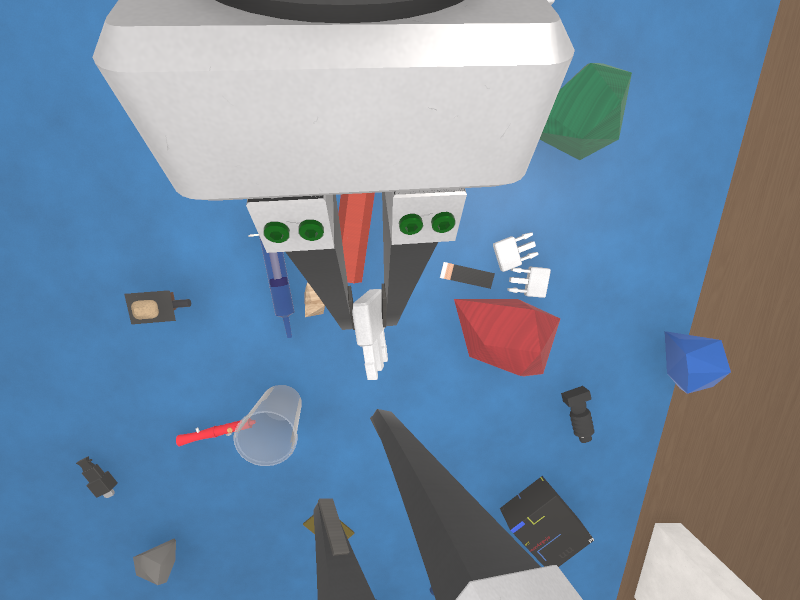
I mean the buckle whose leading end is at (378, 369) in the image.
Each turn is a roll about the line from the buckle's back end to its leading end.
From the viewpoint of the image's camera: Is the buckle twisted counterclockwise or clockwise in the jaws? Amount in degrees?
Clockwise, 18°
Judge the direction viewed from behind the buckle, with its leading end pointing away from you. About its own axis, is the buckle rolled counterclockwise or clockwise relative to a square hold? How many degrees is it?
Clockwise, 18°
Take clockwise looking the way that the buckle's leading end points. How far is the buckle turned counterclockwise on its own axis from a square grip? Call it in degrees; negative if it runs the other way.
-18
